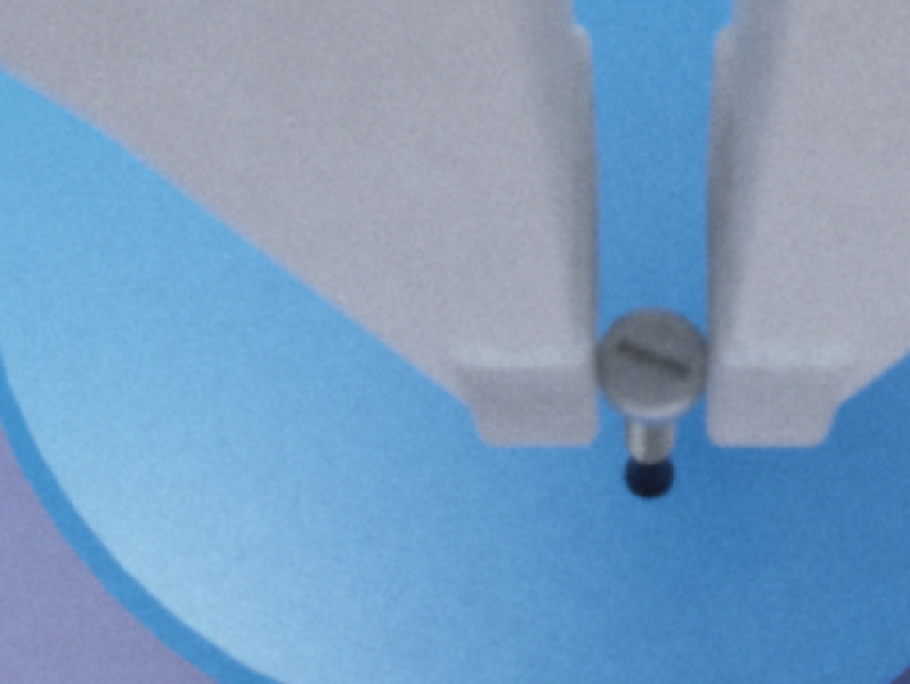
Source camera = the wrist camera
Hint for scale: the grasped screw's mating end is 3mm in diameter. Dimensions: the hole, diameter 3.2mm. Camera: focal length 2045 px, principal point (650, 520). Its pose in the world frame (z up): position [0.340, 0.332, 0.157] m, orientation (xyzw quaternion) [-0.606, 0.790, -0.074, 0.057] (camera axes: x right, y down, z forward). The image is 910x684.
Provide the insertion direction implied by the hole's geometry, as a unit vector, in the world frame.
[0.00, 0.00, -1.00]
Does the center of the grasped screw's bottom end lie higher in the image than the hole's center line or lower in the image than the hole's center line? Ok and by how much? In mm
0.1 mm higher
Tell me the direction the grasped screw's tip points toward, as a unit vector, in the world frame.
[0.01, 0.01, -1.00]
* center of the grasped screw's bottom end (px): (649, 438)
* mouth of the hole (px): (649, 473)
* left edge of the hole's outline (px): (623, 473)
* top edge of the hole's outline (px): (649, 448)
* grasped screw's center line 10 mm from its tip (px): (651, 398)
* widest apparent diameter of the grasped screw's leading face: 51 px
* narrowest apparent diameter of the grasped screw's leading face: 49 px
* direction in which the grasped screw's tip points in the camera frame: [-0.01, 0.18, 0.98]
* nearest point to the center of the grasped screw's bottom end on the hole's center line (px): (649, 440)
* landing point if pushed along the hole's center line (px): (649, 471)
